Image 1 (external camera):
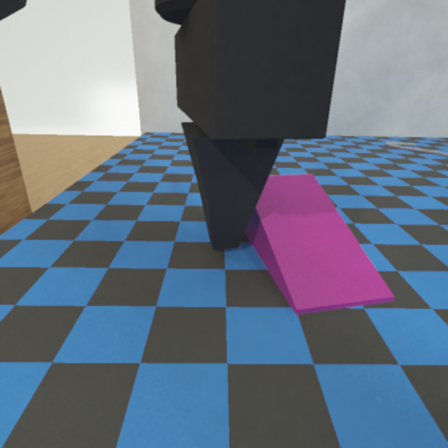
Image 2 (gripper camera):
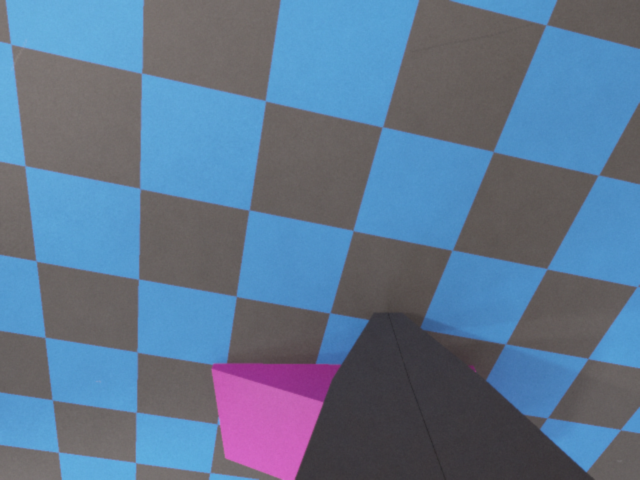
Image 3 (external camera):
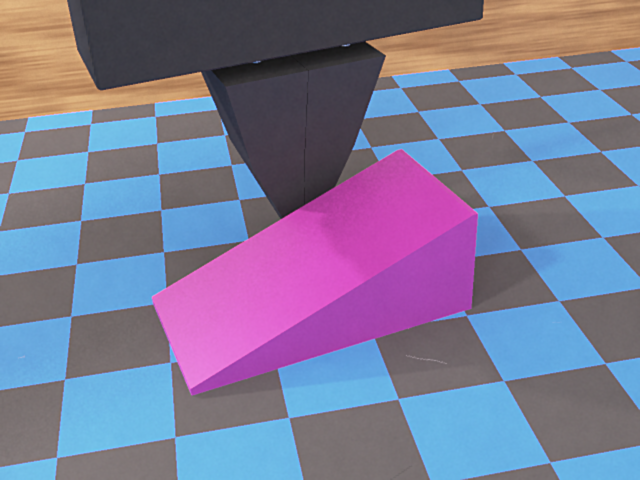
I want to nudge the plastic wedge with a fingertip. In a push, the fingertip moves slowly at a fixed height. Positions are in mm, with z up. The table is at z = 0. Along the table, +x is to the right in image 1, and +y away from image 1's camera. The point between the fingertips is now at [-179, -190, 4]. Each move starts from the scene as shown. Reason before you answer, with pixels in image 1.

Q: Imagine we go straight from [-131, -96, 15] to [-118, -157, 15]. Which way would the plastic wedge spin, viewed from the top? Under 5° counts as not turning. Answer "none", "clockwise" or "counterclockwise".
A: Center of mass: [294, 228]
Path: [275, 189] to [305, 214]
Looking along the push, its line passes 17 mm left of the center of mass.
Pushing on the left turns it clockwise.
Answer: clockwise

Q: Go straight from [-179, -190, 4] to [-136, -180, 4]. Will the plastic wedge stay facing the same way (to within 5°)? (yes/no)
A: Center of mass: [294, 228]
Path: [224, 247] to [285, 241]
The line of the push goes through the center of mass.
That leaves almost no lever to turn it.
Answer: yes
